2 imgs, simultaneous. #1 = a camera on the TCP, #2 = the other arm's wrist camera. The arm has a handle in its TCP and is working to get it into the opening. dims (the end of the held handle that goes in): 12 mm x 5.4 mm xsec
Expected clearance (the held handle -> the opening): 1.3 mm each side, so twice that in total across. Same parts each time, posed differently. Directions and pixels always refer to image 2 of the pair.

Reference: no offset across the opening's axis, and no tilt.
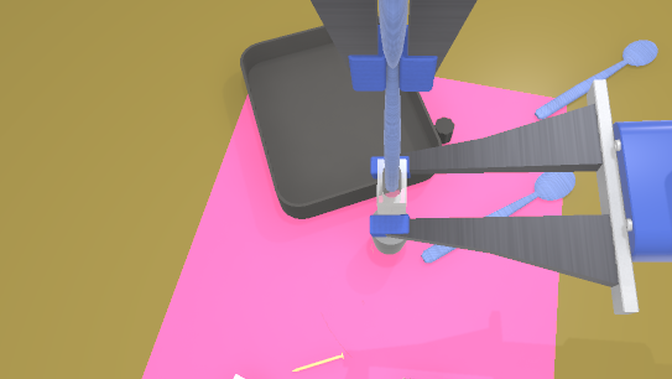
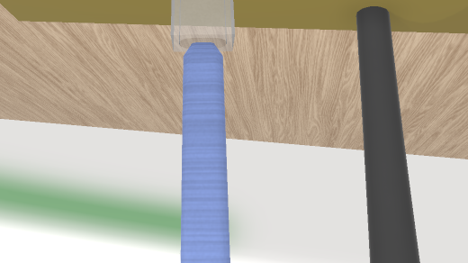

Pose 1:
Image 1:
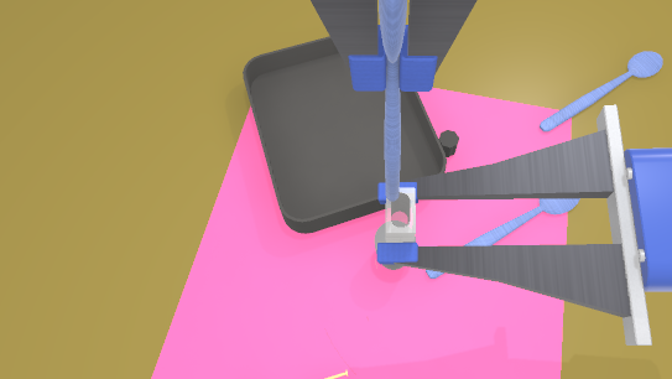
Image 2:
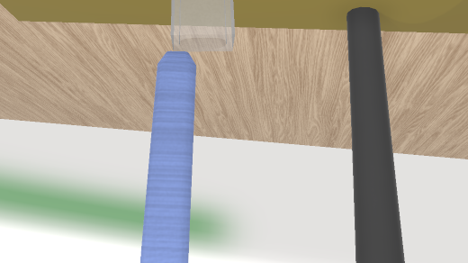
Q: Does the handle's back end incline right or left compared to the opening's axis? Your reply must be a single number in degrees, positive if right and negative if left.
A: -2

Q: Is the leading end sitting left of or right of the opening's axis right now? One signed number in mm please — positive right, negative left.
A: -7.8

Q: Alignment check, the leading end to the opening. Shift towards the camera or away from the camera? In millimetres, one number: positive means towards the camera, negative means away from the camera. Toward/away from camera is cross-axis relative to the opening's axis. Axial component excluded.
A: 3.7

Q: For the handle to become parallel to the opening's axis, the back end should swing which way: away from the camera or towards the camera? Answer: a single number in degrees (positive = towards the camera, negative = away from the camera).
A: 0

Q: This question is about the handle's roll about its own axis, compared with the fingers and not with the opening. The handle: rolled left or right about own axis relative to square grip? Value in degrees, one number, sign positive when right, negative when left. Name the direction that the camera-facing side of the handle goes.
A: 0
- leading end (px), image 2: x=177, y=53
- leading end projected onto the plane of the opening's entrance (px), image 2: x=177, y=48

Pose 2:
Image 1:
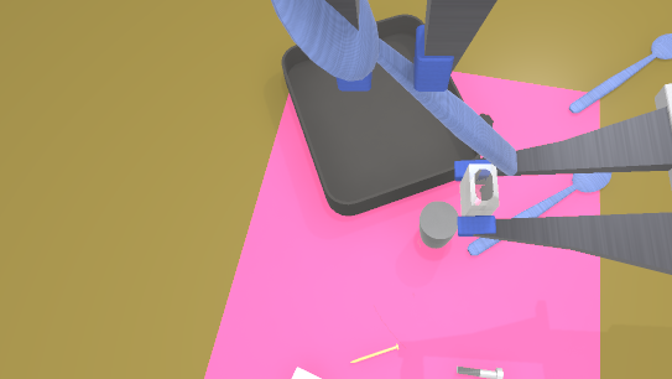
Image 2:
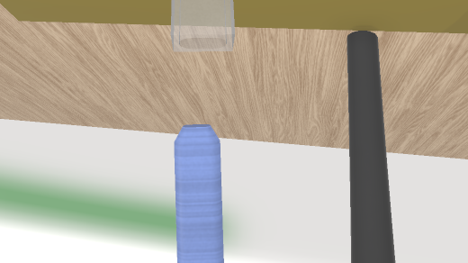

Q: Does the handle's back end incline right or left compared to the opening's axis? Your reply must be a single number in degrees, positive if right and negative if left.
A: 1

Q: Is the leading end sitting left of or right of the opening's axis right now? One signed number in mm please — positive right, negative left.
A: -1.9

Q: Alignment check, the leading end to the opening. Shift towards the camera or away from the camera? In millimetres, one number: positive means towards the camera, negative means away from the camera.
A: -7.7

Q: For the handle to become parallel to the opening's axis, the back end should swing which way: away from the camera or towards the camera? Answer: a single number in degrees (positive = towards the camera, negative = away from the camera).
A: 26

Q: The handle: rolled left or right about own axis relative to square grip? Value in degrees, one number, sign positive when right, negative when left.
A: 0
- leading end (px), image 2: x=196, y=125
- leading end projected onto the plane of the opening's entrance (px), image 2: x=196, y=32
